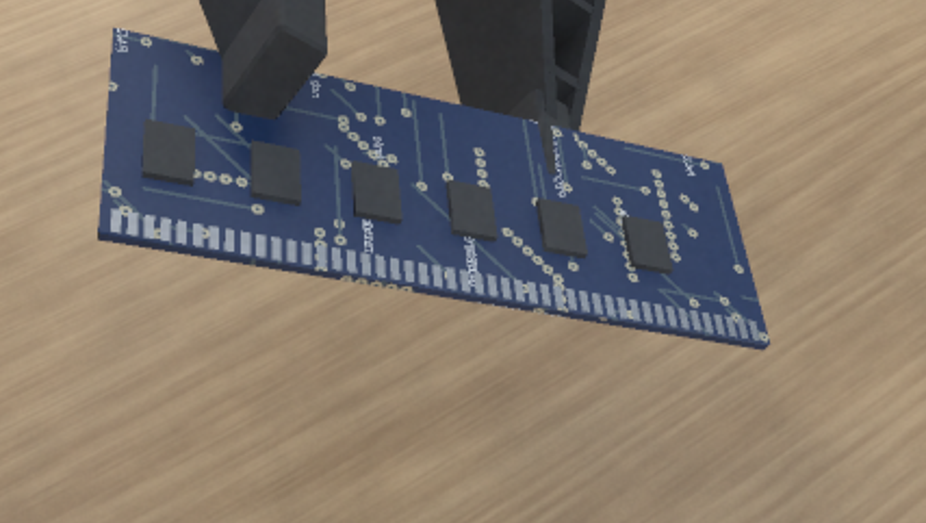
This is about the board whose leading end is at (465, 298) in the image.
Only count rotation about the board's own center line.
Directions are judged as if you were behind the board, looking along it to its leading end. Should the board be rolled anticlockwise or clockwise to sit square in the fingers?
anticlockwise
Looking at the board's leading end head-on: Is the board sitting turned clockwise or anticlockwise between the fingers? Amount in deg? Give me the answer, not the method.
18° anticlockwise
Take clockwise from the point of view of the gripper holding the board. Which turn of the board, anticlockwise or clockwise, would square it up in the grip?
anticlockwise
